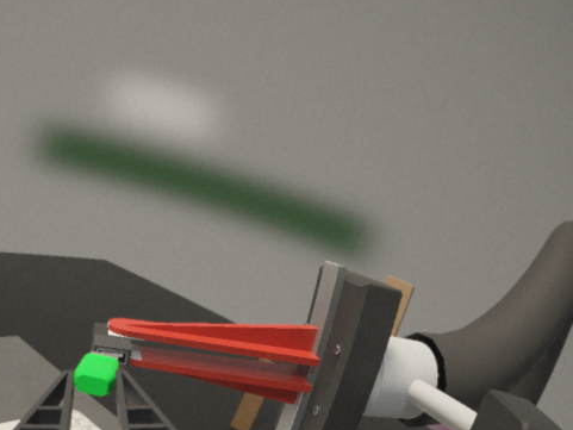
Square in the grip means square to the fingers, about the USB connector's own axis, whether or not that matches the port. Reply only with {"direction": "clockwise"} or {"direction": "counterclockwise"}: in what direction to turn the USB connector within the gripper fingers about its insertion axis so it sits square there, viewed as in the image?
{"direction": "counterclockwise"}
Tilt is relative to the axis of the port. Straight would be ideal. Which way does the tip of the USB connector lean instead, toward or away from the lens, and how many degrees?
Away from the lens, 9°
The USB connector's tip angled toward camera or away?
away
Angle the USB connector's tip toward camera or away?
toward
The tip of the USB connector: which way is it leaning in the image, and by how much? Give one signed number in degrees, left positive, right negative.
-6°
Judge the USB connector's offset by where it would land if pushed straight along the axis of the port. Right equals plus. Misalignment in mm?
-3.3 mm
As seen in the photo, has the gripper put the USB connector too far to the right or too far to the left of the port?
It has put it too far to the left.
